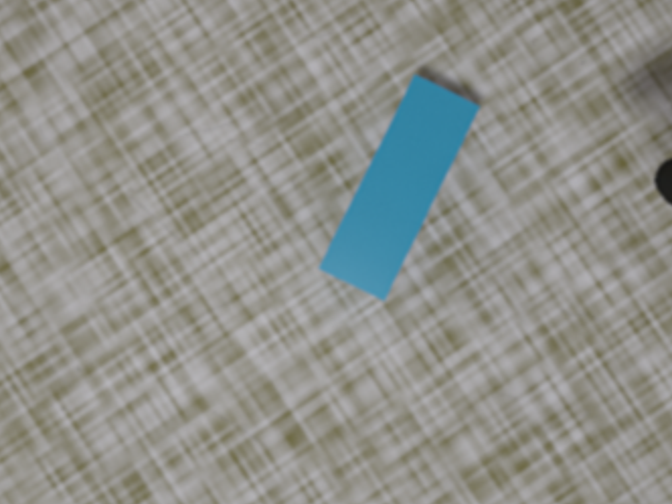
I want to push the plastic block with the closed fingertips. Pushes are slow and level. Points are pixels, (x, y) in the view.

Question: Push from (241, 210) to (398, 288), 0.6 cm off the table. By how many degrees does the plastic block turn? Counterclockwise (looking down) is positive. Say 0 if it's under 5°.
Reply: 43
